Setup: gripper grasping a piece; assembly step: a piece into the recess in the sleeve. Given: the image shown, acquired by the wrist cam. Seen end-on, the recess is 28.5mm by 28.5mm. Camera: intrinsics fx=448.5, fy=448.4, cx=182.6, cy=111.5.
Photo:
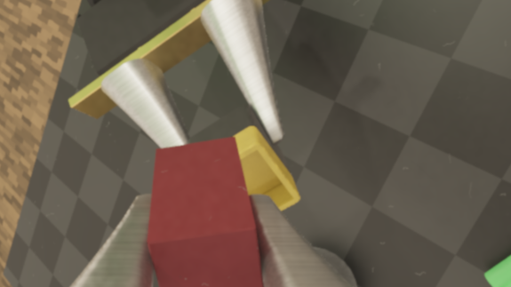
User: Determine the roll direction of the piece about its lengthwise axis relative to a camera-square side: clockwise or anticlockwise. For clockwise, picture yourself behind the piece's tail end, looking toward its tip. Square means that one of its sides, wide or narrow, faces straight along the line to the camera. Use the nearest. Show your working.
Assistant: Across its tip, its midline runs from [165, 180] to [238, 169]
Square to the camera, that would run from [164, 177] to [238, 172]
So it's rolled about 5° anticlockwise
=> anticlockwise
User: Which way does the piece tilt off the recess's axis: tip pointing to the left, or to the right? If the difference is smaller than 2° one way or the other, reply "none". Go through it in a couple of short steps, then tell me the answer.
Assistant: Tip at [201, 175]
30 mm back along its center line: [206, 238]
If it were straight, that would be at [206, 238]
The difference has a component of 0.0 px to the left
At about 3.75 px/mm, that's 0.0 / 3.75 = 0.0 mm
Its tail end leans asin(0.0 / 30) = 0° that way
=> none
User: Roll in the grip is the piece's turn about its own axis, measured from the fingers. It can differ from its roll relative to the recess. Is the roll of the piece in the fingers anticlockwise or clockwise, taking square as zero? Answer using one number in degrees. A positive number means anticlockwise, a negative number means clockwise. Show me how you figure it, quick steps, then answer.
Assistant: Across its tip, its midline runs from [165, 180] to [238, 169]
Square in the fingers, that would run from [164, 175] to [238, 175]
So it's rolled about 10° anticlockwise
=> 10
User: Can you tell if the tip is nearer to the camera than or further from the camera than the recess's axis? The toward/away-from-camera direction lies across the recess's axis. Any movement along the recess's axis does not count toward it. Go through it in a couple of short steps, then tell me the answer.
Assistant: Tip at [201, 175], recess at [245, 192]
Gap along the axis ≈ 25.7 mm
Pushed straight in, it lands at [198, 137]
Its miss has a component of 61.4 px nearer to the camera
Scale that way ≈ 2.17 px/mm
Offset = 61.4 / 2.17 = 28.3 mm
=> nearer
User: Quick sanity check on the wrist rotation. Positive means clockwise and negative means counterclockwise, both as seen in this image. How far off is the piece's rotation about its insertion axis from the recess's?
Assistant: 26°
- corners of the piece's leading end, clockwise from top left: [157, 149], [233, 137], [243, 199], [171, 210]
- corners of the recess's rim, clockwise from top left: [196, 185], [257, 149], [294, 198], [235, 231]
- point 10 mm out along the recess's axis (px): [249, 207]
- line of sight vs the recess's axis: 37°
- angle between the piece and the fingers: 0°
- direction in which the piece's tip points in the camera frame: [0.00, -0.43, 0.90]
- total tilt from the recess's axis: 0°
